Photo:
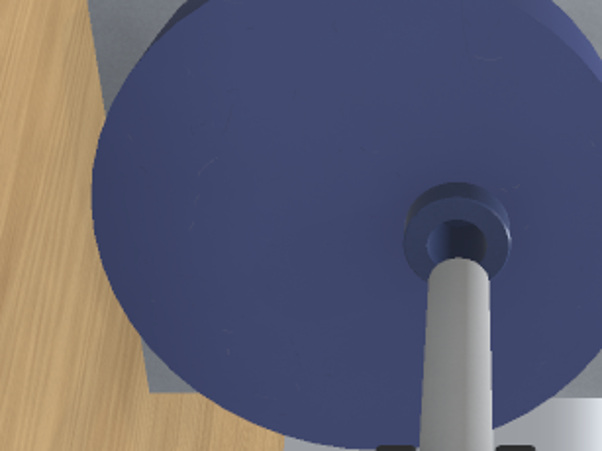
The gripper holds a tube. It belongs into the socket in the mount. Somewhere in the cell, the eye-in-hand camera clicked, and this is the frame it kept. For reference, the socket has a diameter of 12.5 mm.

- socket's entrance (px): (457,246)
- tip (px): (458,283)
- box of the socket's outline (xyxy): [427, 219, 486, 271]
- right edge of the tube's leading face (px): (488,283)
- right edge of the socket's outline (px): (487,246)
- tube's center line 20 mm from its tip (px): (457,343)
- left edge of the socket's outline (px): (426,245)
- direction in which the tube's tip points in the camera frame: [-0.01, -0.55, 0.84]

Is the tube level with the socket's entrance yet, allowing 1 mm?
no
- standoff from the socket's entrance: 8.5 mm
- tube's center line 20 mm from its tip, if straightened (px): (457,339)
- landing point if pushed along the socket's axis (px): (459,262)

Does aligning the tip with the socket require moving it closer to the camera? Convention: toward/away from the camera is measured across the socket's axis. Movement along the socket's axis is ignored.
yes

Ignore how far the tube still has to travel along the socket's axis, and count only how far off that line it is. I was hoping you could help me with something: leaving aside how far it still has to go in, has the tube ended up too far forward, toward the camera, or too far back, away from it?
back

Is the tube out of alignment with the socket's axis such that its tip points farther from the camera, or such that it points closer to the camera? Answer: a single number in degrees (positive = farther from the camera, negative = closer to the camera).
-3

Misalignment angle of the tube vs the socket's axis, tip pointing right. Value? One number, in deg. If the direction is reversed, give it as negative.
0
